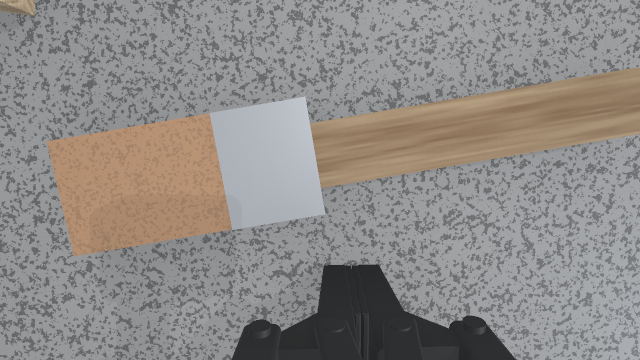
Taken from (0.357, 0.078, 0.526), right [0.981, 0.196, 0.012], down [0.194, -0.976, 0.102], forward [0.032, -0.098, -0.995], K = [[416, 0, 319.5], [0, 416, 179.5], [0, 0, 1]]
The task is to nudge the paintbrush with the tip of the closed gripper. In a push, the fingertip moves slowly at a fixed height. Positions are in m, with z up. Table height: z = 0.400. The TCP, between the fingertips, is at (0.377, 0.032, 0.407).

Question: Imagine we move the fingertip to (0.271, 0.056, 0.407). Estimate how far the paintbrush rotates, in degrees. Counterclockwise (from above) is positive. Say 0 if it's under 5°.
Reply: -18
